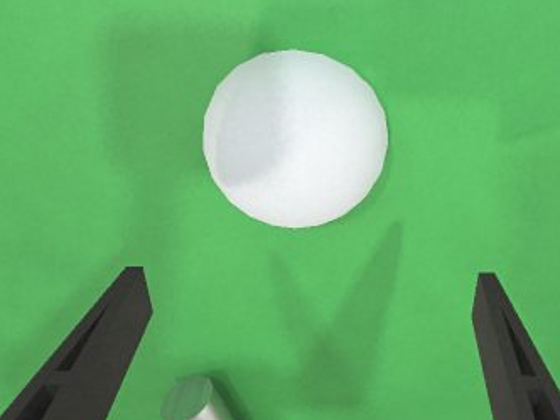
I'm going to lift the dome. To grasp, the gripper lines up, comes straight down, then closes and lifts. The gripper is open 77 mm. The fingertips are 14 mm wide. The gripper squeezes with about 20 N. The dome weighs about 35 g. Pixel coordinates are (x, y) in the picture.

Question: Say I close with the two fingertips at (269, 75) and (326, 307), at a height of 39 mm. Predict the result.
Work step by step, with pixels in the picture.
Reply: Way in: clear.
Between the pads: nothing. They close 9 mm short of it.
Answer: The fingers miss it, and close on air.
